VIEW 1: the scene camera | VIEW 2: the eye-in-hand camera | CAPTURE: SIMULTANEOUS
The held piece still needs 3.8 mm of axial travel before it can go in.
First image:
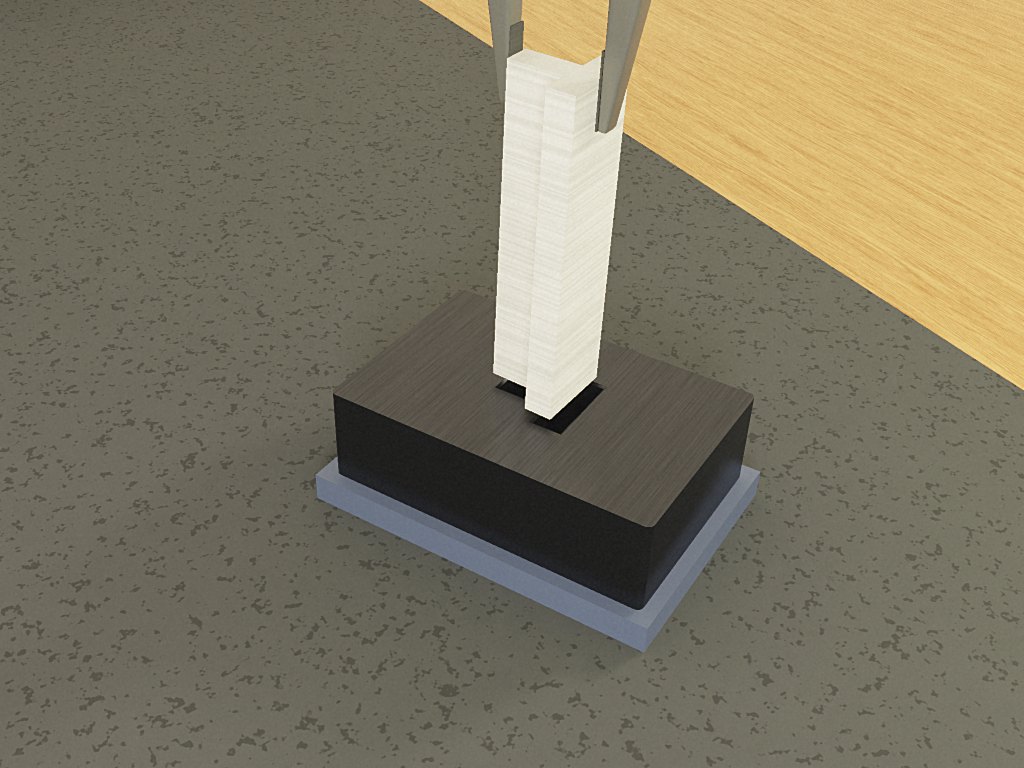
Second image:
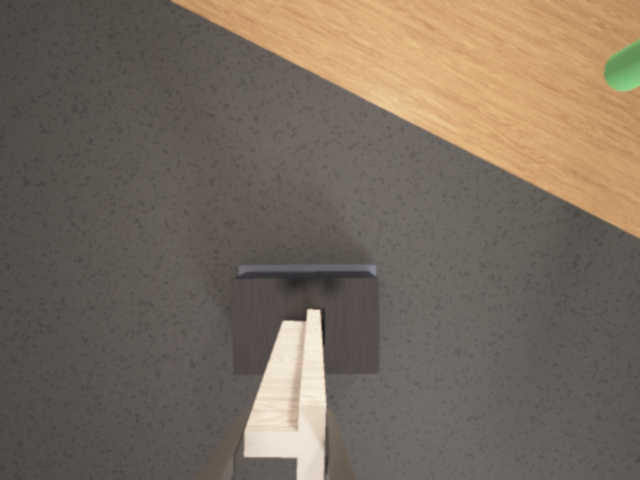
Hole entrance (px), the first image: (543, 394)
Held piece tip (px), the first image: (537, 381)
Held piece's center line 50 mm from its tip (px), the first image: (544, 277)
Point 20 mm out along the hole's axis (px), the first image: (546, 353)
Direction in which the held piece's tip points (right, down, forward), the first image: [-0.04, 0.80, 0.60]
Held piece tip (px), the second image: (301, 327)
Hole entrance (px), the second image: (305, 327)
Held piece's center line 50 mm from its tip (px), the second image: (297, 352)
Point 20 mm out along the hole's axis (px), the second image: (304, 335)
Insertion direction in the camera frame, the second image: [0.00, -0.04, 1.00]
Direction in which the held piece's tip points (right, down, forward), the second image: [-0.02, -0.04, 1.00]
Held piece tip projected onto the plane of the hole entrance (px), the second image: (301, 325)
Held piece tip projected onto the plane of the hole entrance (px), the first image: (536, 389)
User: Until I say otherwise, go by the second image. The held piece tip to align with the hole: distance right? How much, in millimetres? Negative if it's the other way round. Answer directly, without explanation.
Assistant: 4.4
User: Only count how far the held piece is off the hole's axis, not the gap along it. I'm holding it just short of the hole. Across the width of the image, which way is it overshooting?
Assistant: To the left.
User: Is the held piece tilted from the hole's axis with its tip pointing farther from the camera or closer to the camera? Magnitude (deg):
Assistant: 0°
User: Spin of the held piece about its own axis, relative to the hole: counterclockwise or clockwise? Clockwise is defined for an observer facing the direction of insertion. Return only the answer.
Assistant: Clockwise
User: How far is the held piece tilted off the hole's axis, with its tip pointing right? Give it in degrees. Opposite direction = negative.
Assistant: -1
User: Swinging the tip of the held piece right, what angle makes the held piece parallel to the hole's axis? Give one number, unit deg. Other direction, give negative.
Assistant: 1
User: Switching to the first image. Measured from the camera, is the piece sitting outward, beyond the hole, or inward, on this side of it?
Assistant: Outward
